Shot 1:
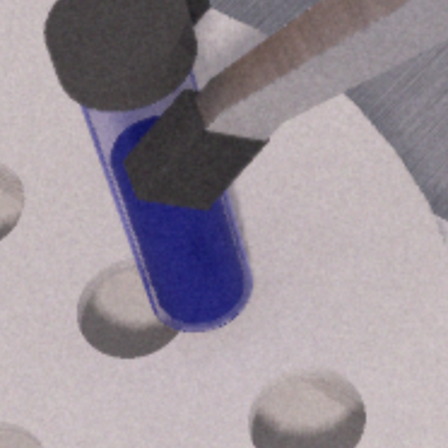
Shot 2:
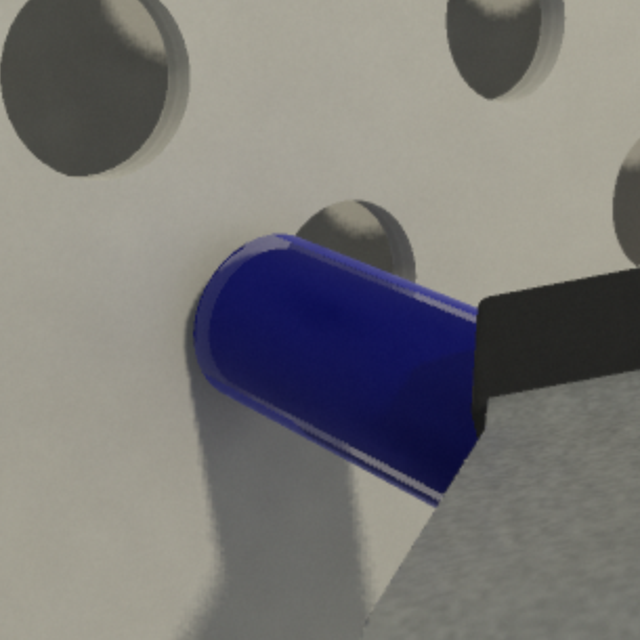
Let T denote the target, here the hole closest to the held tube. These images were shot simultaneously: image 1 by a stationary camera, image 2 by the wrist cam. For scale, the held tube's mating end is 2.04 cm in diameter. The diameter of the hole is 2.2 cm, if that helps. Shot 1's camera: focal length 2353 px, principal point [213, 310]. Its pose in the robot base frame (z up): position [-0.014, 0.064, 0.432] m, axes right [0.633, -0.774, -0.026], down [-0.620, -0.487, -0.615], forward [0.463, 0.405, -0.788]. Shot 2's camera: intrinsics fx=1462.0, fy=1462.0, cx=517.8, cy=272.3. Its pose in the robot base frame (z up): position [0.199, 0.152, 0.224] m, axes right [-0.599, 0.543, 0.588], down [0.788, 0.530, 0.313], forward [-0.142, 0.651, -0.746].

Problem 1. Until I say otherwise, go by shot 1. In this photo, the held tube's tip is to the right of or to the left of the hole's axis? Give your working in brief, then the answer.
Tip at [202, 292], hole at [132, 307]
Gap along the axis ≈ 1.3 mm
Pushed straight in, it lands at [203, 295]
Its miss has a component of 70.7 px to the right
Scale that way ≈ 5.2 px/mm
Offset = 70.7 / 5.2 = 13.6 mm
Answer: right
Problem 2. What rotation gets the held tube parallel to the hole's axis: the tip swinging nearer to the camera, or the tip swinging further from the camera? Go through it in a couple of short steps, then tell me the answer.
Tip at [202, 292]
50 mm back along its center line: [148, 126]
If it were straight, that would be at [155, 153]
The difference has a component of 29.4 px further from the camera
At about 4.76 px/mm, that's 29.4 / 4.76 = 6.2 mm
Its tail end leans asin(6.2 / 50) = 7° that way, so its tip points nearer to the camera
Answer: further
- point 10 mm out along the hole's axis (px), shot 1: [122, 282]
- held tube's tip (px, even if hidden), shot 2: [262, 315]
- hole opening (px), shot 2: [348, 287]
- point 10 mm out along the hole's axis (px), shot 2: [400, 300]
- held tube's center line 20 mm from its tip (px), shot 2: [372, 366]
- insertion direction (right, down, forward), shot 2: [-0.70, -0.14, 0.70]
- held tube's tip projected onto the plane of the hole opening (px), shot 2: [256, 313]
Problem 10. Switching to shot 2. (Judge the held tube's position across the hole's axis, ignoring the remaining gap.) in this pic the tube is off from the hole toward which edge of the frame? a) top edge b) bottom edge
b
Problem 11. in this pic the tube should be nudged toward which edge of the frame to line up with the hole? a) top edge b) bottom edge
a
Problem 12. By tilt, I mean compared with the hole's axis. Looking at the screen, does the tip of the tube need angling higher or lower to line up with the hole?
Lower
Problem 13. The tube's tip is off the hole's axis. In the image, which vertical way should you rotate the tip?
Down
